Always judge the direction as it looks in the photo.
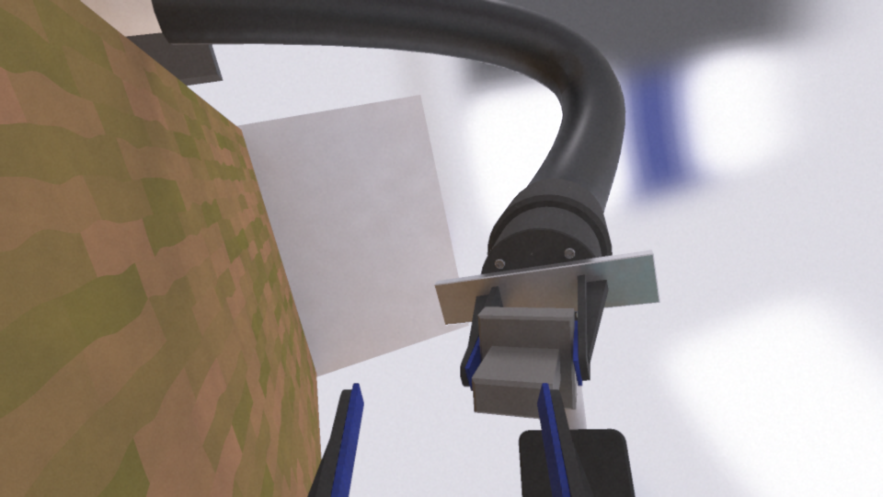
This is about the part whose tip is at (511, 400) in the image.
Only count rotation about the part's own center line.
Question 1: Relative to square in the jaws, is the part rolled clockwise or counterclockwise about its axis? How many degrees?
Clockwise, 8 degrees
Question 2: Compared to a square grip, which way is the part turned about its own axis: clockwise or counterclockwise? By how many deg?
Clockwise, 8 degrees
